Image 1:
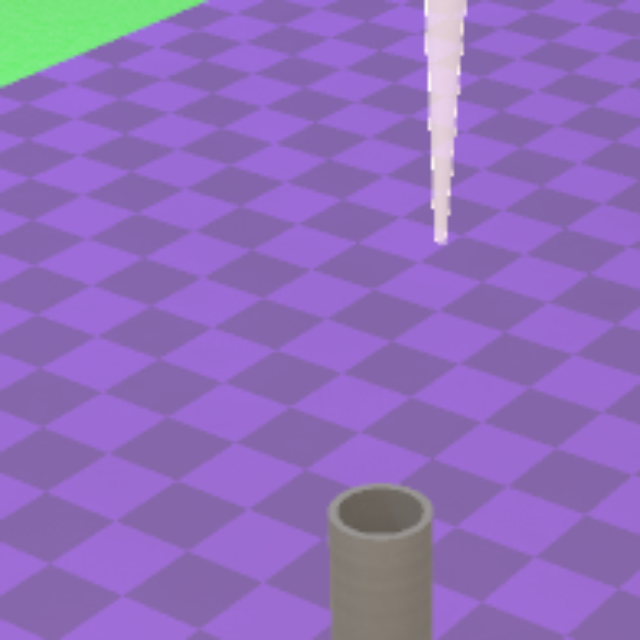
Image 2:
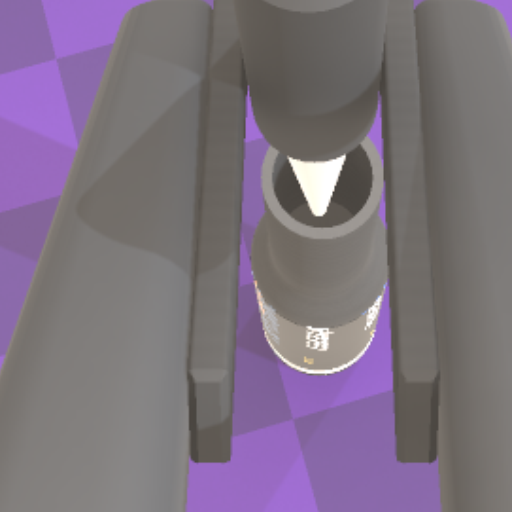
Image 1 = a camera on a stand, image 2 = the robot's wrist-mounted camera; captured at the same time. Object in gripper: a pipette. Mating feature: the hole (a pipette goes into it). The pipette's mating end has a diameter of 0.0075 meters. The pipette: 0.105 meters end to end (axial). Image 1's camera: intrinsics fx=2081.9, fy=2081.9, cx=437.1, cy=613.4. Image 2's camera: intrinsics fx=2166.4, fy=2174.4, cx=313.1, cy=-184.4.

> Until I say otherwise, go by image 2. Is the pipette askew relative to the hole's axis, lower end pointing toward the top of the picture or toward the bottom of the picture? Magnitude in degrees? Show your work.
Lower end at x=318, y=209
50 mm back along its center line: x=315, y=112
If it were straight, that would be at x=320, y=110
The difference has a component of 2.8 px toward the bottom of the picture
At about 12.22 px/mm, that's 2.8 / 12.22 = 0.2 mm
Its top leans asin(0.2 / 50) = 0° that way
Final answer: 0°
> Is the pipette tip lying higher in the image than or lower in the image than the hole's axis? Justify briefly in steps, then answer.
Lower end at x=318, y=209, hole at x=322, y=177
Gap along the axis ≈ 38.8 mm
Pushed straight in, it lands at x=318, y=261
Its miss has a component of 83.8 px toward the bottom of the picture
Scale that way ≈ 8.36 px/mm
Offset = 83.8 / 8.36 = 10.0 mm
Final answer: Lower
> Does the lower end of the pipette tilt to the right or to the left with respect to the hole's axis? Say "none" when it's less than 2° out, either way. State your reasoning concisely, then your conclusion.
Lower end at x=318, y=209
50 mm back along its center line: x=315, y=112
If it were straight, that would be at x=320, y=110
The difference has a component of 5.0 px to the left
At about 12.31 px/mm, that's 5.0 / 12.31 = 0.4 mm
Its top leans asin(0.4 / 50) = 0° that way
Final answer: none
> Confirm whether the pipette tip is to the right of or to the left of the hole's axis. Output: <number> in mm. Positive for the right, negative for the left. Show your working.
Lower end at x=318, y=209, hole at x=322, y=177
Gap along the axis ≈ 38.8 mm
Pushed straight in, it lands at x=318, y=261
Its miss has a component of 4.4 px to the left
Scale that way ≈ 8.29 px/mm
Offset = 4.4 / 8.29 = 0.5 mm
Final answer: -0.5
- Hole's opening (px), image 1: x=380, y=511
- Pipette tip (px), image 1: x=440, y=241
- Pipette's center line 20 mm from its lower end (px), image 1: x=443, y=97
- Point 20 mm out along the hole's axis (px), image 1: x=379, y=386
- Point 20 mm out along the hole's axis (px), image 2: x=323, y=146
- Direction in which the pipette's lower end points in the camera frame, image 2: [0.01, 0.33, 0.95]
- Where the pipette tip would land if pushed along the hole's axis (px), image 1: x=438, y=489
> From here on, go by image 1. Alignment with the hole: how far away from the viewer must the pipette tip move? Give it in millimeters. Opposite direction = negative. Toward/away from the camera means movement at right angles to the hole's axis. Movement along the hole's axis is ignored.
-5.8
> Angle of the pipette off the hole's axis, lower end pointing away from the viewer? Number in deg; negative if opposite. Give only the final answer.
0
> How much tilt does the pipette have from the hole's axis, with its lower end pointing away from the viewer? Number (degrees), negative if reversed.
0
